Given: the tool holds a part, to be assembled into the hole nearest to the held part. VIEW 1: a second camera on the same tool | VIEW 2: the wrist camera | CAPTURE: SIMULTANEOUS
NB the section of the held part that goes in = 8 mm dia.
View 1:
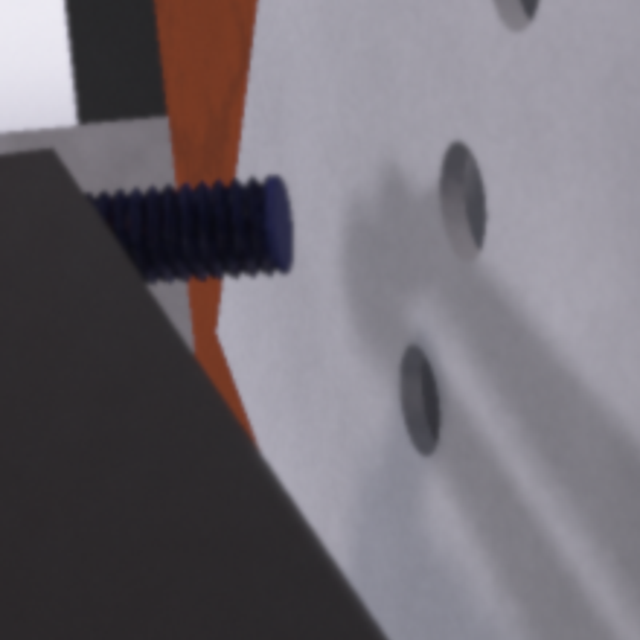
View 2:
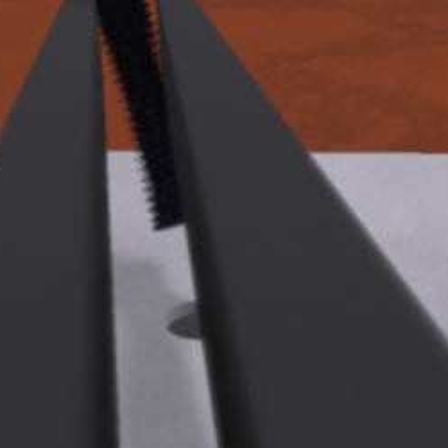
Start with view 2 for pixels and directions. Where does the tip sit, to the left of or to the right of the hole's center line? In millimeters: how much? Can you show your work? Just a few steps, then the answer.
Tip at x=182, y=222, hole at x=200, y=319
Gap along the axis ≈ 12.5 mm
Pushed straight in, it lands at x=185, y=312
Its miss has a component of 14.7 px to the left
Scale that way ≈ 7.86 px/mm
Offset = 14.7 / 7.86 = 1.9 mm
Answer: left, 1.9 mm
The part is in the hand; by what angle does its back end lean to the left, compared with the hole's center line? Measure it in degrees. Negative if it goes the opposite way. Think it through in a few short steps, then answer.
Tip at x=182, y=222
20 mm back along its center line: x=138, y=68
If it were straight, that would be at x=176, y=72
The difference has a component of 38.9 px to the left
At about 7.98 px/mm, that's 38.9 / 7.98 = 4.9 mm
Its back end leans asin(4.9 / 20) = 14° that way, so its tip points to the right
Answer: 14
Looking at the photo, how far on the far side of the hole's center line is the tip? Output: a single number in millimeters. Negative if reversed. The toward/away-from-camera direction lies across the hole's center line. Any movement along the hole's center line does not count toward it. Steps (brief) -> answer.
View 2: tip at x=182, y=222, hole at x=200, y=319
View 1: tip at x=284, y=224, hole at x=462, y=201
Let g be the gap along the axis, d the offset away from view 2's camera, and s the offset to the right in view 2
s ≈ -1.9 mm
In view 2 it looks 11.6 mm out along the axis: 0.86 g + 0.52 d = 11.6
In view 1 it looks 0.5 mm across the axis (down is positive): -0.57 d - 0.82 s = 0.5
Solving: g = 12.4 mm, d = 1.9 mm
Answer: 1.9
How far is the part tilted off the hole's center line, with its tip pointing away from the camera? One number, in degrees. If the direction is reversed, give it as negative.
-22
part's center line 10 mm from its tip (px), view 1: x=153, y=235
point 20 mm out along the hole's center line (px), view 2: x=195, y=173
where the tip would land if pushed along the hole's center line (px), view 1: x=450, y=209
